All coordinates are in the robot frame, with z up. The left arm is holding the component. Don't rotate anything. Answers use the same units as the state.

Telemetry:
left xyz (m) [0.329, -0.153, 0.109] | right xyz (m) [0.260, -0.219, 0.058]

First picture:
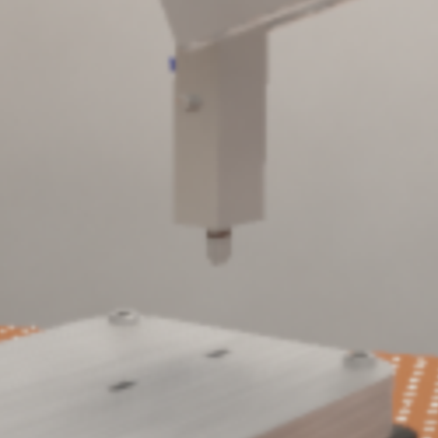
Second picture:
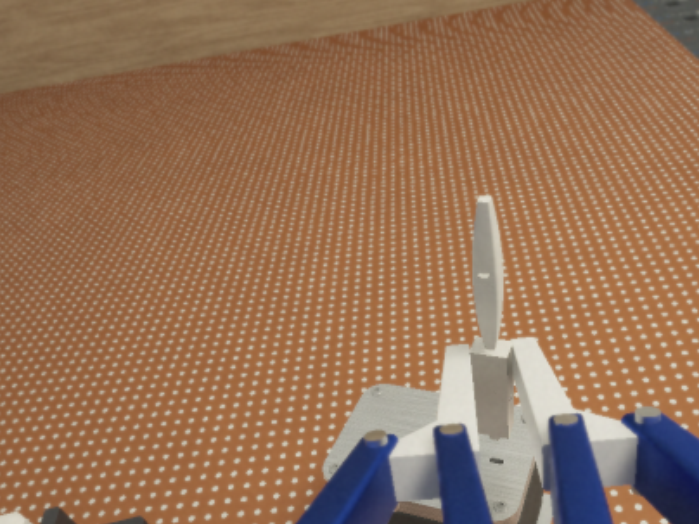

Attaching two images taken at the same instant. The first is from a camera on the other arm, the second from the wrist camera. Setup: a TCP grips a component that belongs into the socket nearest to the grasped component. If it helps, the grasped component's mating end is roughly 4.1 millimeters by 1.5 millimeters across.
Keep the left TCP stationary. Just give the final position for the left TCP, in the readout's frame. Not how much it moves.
[0.329, -0.153, 0.109]

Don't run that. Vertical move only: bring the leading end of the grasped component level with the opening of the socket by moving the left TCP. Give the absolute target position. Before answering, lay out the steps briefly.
Now at [0.329, -0.153, 0.109]
Move by [0.000, 0.000, -0.012]
x: 0.329 + 0.000 = 0.329
y: -0.153 + 0.000 = -0.153
z: 0.109 - 0.012 = 0.097
Answer: [0.329, -0.153, 0.097]
